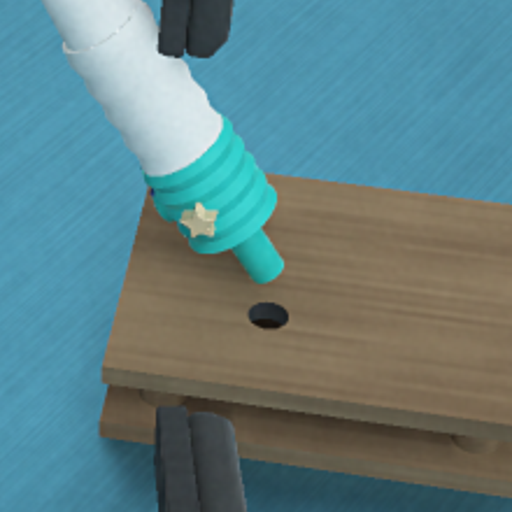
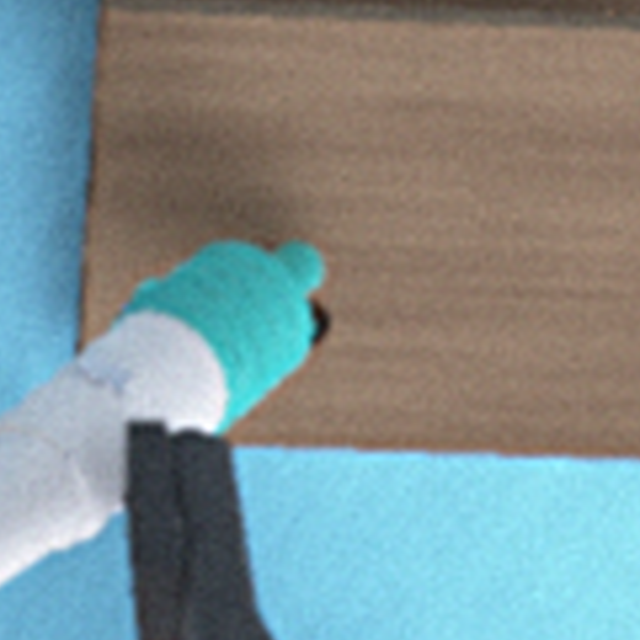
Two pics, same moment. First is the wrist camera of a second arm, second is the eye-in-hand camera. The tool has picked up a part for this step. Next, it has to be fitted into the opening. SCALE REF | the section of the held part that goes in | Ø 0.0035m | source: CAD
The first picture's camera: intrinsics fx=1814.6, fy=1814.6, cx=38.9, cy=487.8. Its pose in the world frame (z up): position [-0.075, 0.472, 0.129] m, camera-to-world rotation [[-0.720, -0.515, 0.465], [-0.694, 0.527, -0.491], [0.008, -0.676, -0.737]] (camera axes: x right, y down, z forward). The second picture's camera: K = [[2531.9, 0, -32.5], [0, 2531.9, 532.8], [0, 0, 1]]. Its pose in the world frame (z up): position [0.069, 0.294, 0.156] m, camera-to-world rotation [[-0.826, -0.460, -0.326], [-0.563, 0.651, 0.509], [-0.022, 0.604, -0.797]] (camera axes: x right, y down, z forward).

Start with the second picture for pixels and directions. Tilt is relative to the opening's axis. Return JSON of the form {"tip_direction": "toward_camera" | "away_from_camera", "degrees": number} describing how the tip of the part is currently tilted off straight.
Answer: {"tip_direction": "away_from_camera", "degrees": 9}
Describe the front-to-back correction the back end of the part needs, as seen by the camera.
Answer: Leaning away from the camera
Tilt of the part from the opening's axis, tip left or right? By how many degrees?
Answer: Right, 33 deg
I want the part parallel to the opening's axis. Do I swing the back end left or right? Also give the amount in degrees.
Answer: Right, 33 deg
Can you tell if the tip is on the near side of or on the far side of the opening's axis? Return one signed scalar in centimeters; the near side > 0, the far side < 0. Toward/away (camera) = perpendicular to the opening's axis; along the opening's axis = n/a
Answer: 0.5
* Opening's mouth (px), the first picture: (268, 315)
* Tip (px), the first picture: (268, 271)
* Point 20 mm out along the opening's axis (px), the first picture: (290, 149)
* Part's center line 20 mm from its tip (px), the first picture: (166, 120)
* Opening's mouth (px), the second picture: (301, 324)
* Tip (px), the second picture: (301, 264)
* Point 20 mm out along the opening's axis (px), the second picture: (328, 498)
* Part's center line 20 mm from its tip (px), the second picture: (139, 397)
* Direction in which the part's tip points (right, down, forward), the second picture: [0.58, -0.48, 0.66]
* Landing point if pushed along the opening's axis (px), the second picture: (299, 256)
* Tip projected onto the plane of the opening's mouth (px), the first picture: (267, 279)
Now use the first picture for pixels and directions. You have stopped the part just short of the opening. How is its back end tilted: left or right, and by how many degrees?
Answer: Left, 34°
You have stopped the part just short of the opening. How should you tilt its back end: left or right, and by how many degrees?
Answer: Right, 34°
